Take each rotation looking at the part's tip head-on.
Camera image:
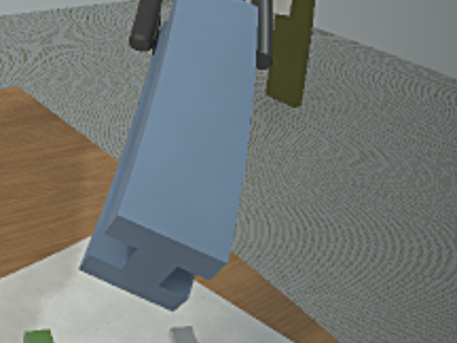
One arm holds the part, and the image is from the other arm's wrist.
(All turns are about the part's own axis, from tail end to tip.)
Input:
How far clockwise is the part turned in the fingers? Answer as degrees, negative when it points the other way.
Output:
17
